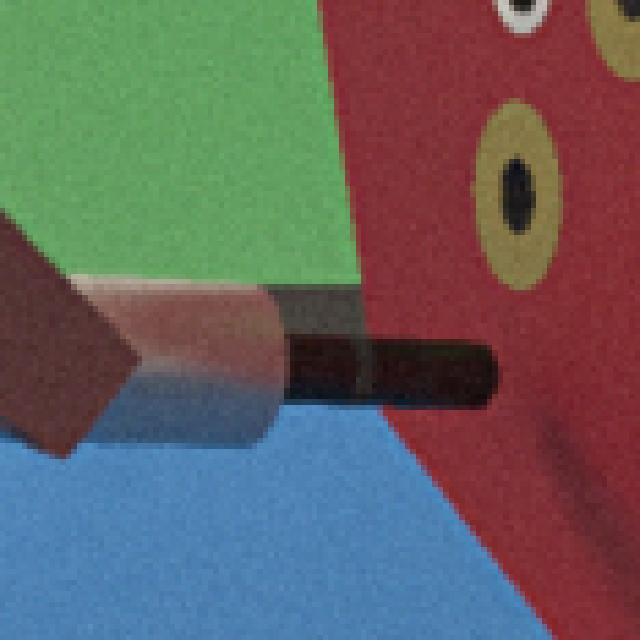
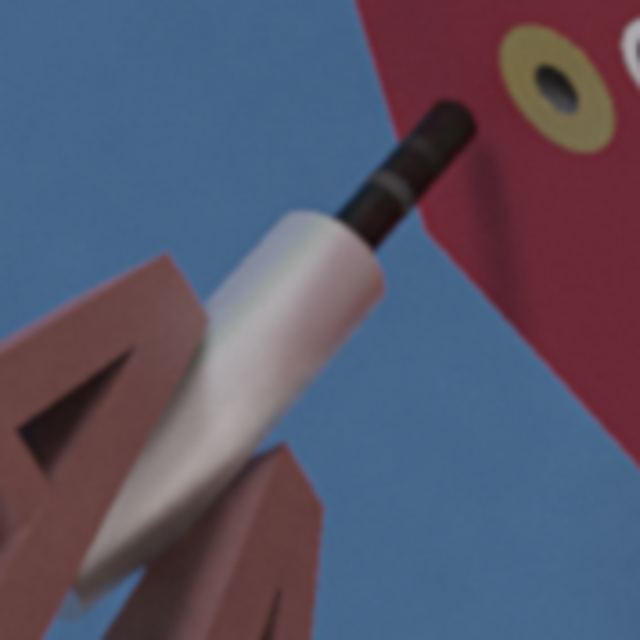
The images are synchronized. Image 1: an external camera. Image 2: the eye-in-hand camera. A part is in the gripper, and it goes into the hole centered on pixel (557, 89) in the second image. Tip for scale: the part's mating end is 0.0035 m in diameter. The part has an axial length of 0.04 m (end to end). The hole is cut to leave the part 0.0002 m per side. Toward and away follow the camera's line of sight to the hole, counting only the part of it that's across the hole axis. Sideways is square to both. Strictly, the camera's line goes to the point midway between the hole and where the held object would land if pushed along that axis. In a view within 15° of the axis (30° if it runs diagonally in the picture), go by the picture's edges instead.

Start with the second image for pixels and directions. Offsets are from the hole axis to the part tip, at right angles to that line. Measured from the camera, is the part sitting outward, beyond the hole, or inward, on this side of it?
Outward
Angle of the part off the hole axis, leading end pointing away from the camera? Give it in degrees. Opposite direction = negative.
4
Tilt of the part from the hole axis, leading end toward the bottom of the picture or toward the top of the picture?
Up
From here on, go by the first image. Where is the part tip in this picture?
[486, 376]
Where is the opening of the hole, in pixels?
[517, 195]
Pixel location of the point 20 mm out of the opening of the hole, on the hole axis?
[139, 208]
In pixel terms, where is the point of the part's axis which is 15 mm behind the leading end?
[225, 365]
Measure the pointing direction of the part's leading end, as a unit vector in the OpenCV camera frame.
[0.82, 0.04, 0.58]
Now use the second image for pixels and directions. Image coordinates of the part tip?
[460, 114]
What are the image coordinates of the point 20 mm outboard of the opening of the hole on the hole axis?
[327, 278]
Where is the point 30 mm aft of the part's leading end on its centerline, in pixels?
[161, 454]
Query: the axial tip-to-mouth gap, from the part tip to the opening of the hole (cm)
0.14 cm
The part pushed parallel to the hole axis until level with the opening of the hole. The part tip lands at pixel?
[475, 102]
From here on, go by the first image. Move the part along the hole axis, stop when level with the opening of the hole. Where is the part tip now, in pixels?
[511, 375]
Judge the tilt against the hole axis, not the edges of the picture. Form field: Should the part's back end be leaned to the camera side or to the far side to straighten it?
The back end should be leaned 8° to the far side.
